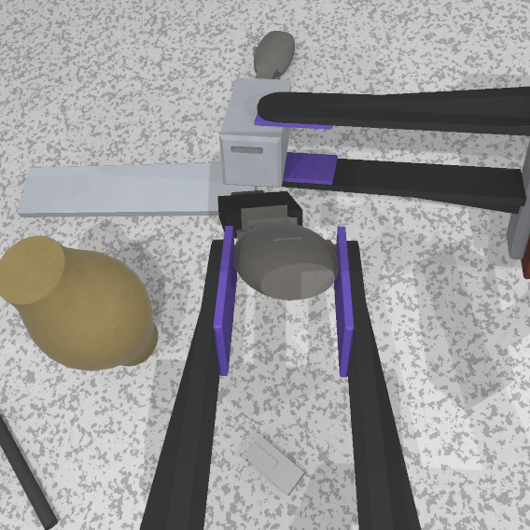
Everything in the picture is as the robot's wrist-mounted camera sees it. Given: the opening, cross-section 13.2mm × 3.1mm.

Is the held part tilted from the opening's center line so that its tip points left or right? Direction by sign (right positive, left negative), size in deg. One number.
-11

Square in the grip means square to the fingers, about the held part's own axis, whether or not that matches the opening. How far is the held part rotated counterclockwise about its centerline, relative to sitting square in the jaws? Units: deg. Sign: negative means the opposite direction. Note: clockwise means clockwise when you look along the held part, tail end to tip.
2

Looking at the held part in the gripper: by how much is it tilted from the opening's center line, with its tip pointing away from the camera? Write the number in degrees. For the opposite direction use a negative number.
27
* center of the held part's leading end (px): (247, 193)
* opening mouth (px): (246, 150)
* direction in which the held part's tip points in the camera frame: [-0.21, -0.29, 0.94]
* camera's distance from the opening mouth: 24.4 cm
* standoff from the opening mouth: 28.3 mm
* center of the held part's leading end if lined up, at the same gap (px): (236, 193)
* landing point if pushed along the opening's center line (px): (256, 149)
